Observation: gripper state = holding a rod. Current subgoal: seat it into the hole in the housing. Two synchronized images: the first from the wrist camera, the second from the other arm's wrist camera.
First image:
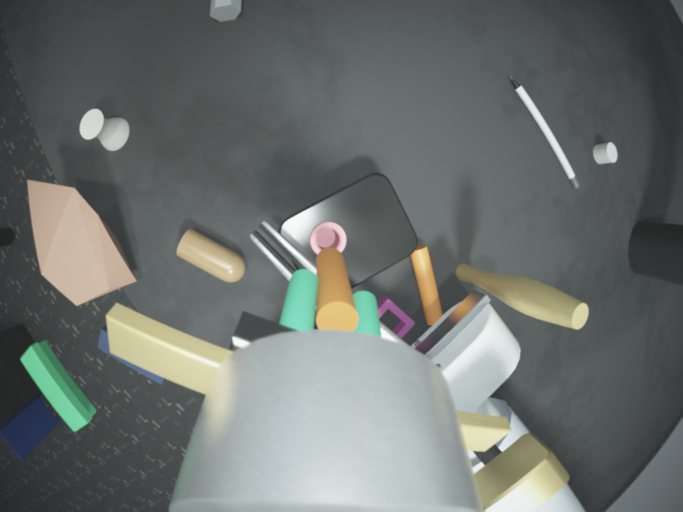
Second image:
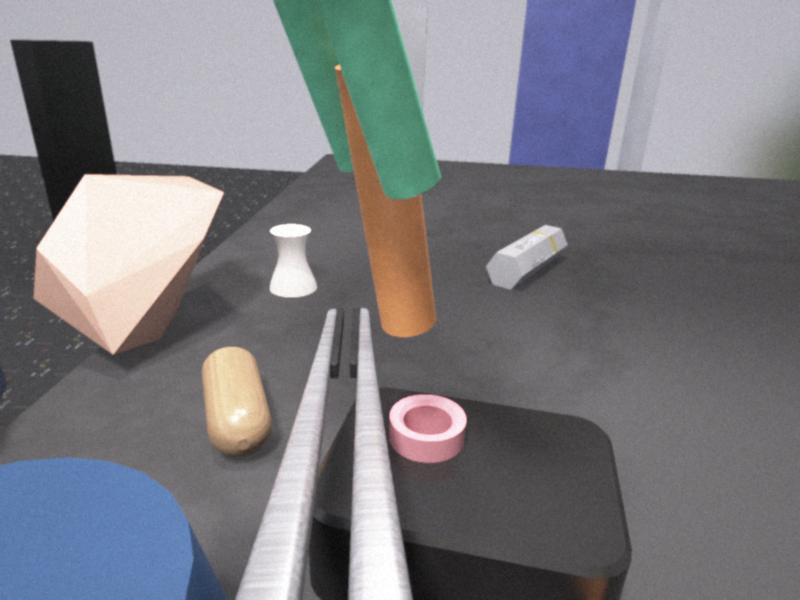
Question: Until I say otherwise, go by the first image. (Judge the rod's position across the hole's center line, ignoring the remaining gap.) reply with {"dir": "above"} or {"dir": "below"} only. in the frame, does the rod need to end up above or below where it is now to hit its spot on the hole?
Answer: {"dir": "above"}

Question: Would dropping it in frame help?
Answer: No

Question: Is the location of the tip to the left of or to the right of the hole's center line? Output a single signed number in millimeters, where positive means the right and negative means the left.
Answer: -2

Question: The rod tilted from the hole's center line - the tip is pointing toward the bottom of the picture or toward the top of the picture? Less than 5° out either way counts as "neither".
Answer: up

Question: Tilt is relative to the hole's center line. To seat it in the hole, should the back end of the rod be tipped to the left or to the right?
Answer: right

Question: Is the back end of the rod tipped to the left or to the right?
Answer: left
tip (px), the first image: (329, 260)
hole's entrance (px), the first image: (328, 240)
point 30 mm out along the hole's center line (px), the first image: (334, 245)
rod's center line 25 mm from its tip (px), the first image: (332, 279)
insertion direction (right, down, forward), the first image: [-0.14, -0.13, 0.98]
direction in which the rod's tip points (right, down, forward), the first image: [-0.07, -0.31, 0.95]
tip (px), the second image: (408, 321)
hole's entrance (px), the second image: (428, 416)
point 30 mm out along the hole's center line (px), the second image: (434, 319)
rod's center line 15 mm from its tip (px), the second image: (400, 267)
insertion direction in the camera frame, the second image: [-0.04, 0.91, 0.42]
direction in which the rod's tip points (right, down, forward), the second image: [0.12, 0.85, 0.51]
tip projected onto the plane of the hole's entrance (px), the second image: (404, 425)
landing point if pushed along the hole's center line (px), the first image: (324, 252)
